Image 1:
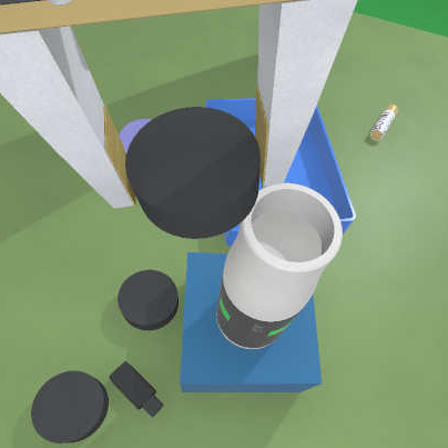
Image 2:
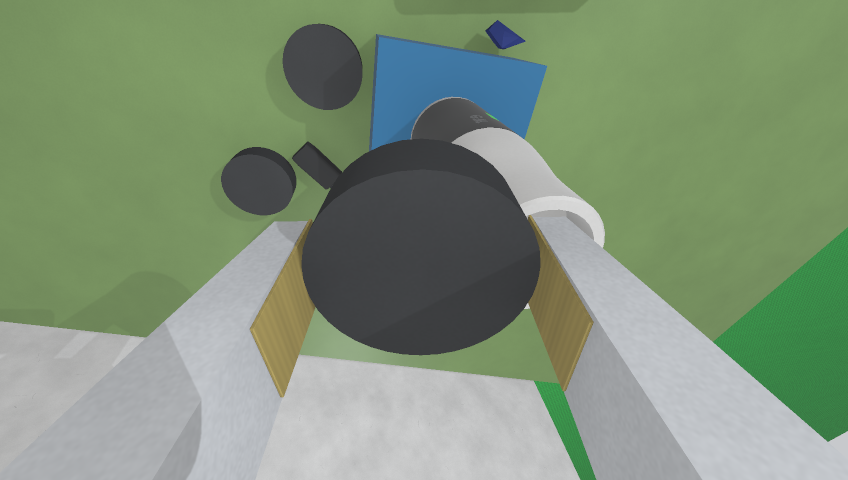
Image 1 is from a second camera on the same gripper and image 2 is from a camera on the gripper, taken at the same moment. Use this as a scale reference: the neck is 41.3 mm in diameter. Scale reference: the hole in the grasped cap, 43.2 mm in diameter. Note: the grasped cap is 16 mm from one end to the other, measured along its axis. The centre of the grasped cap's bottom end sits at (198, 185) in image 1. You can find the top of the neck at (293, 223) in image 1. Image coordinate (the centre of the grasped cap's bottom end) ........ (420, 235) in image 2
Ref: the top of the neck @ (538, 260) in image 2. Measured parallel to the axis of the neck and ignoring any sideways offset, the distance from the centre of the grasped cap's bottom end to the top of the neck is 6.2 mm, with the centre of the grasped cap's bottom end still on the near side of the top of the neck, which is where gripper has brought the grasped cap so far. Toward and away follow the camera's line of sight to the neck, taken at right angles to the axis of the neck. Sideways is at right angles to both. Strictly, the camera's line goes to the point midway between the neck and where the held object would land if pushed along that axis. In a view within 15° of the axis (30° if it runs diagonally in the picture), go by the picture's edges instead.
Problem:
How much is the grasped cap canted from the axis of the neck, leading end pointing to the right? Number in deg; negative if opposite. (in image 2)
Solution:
6.8
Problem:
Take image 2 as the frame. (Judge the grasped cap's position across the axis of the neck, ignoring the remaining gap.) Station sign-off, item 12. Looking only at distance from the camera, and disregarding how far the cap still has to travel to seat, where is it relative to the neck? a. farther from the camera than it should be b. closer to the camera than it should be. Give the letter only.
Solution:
b
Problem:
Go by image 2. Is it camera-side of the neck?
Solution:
Yes.
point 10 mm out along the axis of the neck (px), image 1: (299, 209)
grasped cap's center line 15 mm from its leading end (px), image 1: (193, 159)
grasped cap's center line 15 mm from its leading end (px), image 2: (421, 276)
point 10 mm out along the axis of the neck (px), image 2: (554, 282)
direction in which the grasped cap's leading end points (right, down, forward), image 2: [-0.02, -0.56, 0.83]
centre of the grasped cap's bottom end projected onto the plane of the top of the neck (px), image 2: (417, 222)
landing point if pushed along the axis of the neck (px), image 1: (198, 195)
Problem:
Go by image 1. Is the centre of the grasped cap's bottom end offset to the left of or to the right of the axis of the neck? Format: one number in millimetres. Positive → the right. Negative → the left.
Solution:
-39
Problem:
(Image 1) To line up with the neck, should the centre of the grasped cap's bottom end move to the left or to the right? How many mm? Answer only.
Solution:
right, 39 mm
